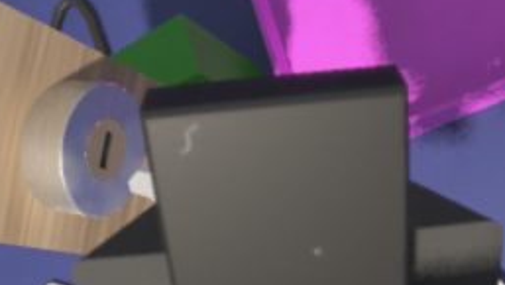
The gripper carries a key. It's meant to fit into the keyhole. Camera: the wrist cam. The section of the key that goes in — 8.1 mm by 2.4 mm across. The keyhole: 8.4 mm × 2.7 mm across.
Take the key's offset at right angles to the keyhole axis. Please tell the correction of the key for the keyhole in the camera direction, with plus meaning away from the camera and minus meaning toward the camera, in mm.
+1 mm
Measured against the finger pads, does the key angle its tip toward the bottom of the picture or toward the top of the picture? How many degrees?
Can't tell exactly from this view: somewhere between 11 deg up and 19 deg down. I'd look again from closer, or from another side.
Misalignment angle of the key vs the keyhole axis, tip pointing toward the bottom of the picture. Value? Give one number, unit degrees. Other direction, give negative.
0
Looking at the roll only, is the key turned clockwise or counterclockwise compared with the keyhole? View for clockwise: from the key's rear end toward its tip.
Counterclockwise
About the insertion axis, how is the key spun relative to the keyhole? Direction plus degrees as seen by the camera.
CCW 37°
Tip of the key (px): [133, 184]
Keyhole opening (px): [106, 150]
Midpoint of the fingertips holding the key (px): [281, 199]
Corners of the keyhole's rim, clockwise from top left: [106, 130], [113, 133], [106, 169], [99, 167]
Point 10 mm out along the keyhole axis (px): [141, 154]
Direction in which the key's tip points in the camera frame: [-0.86, -0.09, 0.50]
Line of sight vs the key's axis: 51 deg
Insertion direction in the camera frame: [-0.88, -0.10, 0.46]
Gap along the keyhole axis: 9 mm
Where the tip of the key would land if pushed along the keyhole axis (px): [99, 179]
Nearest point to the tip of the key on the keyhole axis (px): [140, 154]
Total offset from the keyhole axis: 7 mm
